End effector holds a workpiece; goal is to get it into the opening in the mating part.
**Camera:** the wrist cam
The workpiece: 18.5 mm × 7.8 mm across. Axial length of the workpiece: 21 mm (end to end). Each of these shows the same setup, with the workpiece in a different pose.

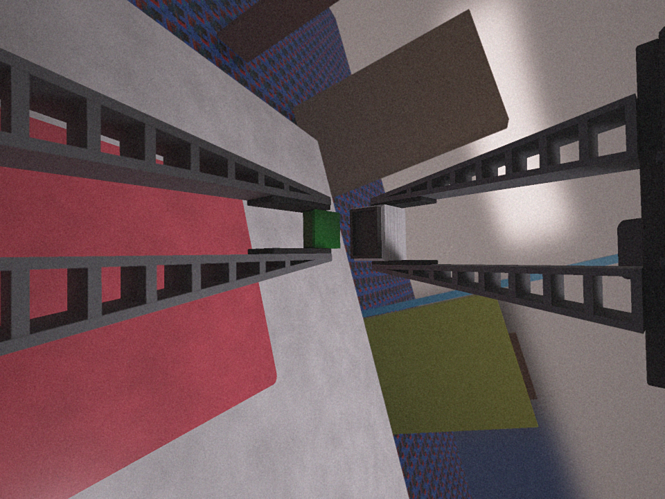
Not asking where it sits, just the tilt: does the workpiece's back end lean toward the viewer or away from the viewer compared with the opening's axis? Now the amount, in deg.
0 degrees

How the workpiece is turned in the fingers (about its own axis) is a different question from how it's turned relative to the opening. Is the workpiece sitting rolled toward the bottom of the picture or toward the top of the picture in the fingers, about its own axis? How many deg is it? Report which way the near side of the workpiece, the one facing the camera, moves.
0 degrees
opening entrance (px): [363, 233]

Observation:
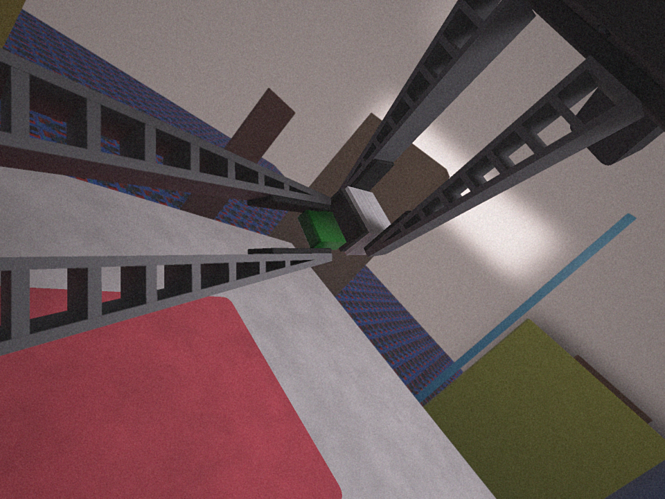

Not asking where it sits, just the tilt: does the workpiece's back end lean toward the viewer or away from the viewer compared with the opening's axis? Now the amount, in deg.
0 degrees

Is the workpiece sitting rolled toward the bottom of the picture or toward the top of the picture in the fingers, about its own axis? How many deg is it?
up, 29 degrees
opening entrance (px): [340, 219]

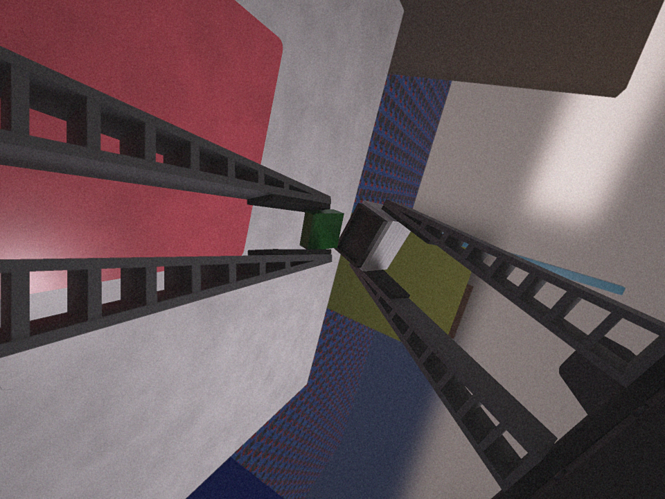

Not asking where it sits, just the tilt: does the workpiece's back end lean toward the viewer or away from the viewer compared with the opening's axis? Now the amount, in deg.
away, 5 degrees

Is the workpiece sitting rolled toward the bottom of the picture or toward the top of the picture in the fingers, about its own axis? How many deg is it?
down, 22 degrees
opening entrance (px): [357, 235]

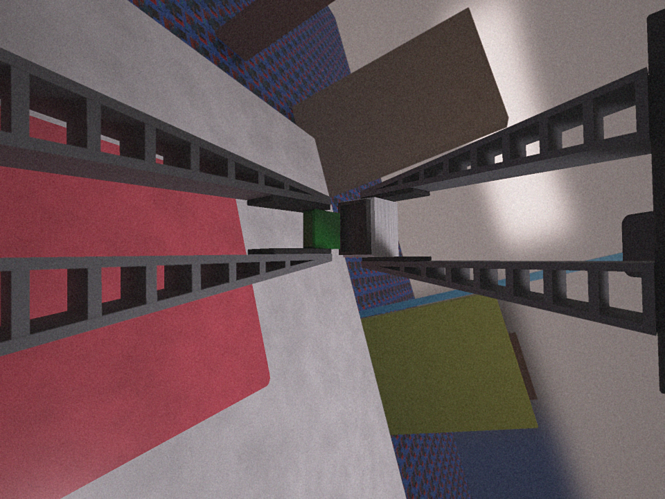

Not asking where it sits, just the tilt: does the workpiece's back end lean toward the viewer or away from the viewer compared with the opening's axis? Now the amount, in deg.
0 degrees

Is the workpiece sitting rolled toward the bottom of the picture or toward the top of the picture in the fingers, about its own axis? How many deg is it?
0 degrees
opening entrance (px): [351, 227]
